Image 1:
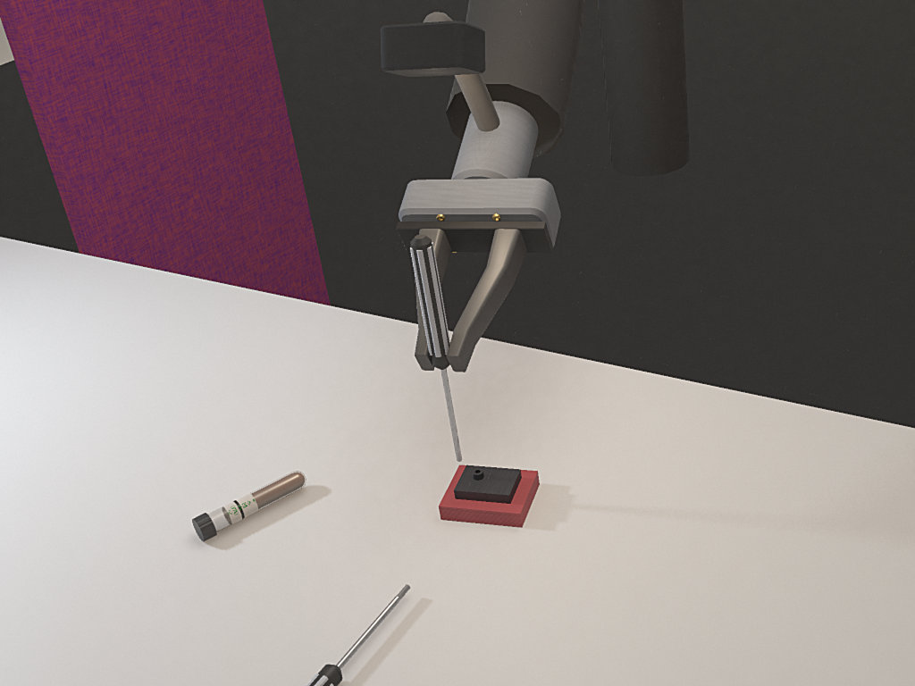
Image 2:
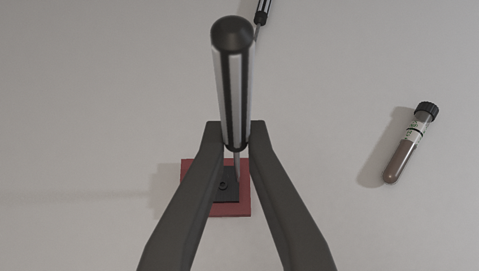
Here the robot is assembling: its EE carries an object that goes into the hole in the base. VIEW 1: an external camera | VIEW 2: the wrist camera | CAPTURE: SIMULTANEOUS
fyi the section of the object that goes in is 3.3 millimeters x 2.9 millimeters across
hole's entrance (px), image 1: (477, 471)
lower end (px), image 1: (459, 460)
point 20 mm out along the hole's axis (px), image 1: (473, 443)
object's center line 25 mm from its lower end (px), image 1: (453, 424)
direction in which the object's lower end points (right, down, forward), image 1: [0.14, 0.86, 0.49]
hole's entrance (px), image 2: (222, 184)
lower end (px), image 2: (237, 180)
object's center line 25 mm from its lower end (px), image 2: (236, 168)
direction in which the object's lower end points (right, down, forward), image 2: [0.00, 0.39, 0.92]
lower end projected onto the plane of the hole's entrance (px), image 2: (237, 183)
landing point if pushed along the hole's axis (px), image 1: (461, 470)

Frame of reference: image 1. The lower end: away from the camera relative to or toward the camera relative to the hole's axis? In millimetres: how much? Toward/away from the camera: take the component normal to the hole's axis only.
3.4 mm away

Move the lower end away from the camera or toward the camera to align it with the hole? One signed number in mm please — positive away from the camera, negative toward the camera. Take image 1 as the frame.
-3.4

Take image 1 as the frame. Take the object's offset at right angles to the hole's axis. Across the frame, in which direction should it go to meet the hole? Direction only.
right

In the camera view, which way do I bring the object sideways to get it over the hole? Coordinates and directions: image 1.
To the right

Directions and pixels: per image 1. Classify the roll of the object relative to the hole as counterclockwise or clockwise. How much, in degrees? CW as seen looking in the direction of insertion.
Unclear from this view: probably between 26.0 degrees clockwise and 22.0 degrees counterclockwise. I'd look again from closer, or from another side.

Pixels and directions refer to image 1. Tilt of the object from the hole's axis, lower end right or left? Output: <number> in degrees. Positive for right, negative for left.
+0.3

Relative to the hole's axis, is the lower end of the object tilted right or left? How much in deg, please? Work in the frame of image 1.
0.3 degrees right
